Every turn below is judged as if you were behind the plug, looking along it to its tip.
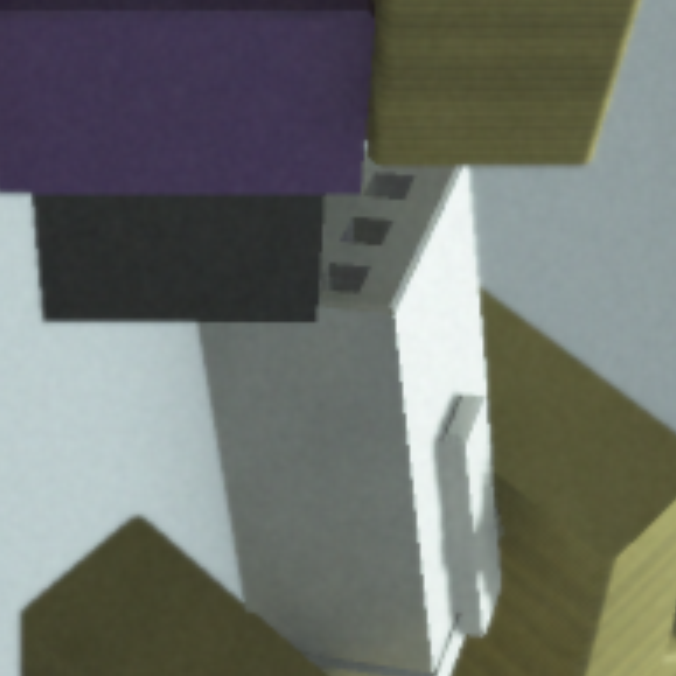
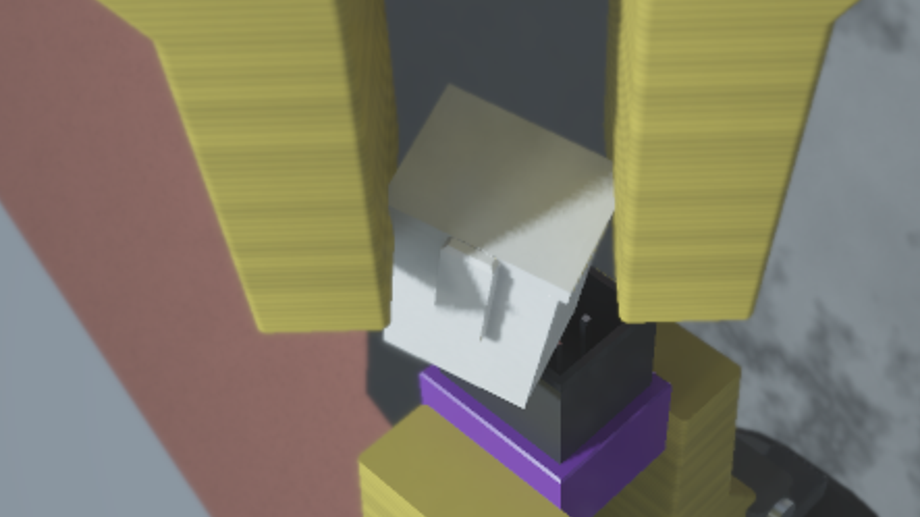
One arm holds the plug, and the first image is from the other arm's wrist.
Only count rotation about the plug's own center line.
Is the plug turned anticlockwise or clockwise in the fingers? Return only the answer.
Clockwise
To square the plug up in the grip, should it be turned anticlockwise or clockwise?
Anticlockwise
